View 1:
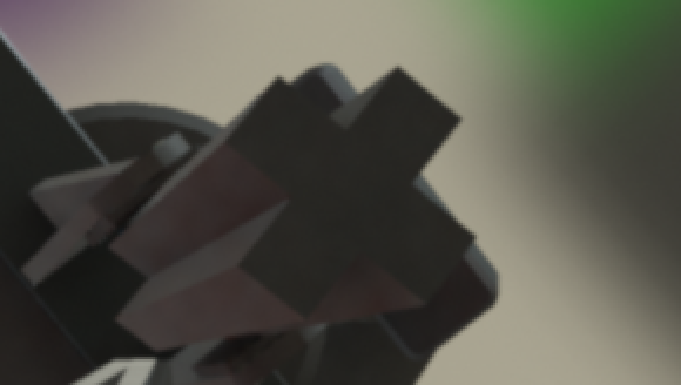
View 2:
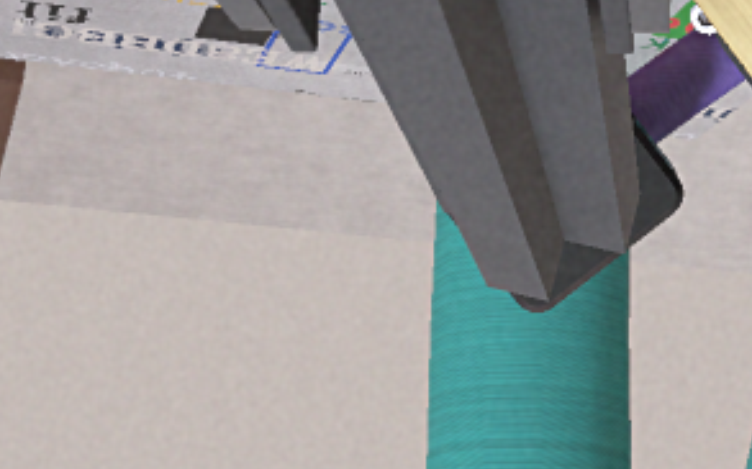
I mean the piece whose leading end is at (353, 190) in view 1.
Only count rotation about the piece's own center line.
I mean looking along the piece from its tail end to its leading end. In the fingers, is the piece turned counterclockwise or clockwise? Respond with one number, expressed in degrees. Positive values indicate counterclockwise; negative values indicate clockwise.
-12.5
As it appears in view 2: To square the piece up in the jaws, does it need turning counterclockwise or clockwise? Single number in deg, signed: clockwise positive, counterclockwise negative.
-12.5
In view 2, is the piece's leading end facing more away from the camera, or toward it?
away
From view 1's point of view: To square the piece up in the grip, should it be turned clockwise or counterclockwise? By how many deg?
12.5° clockwise
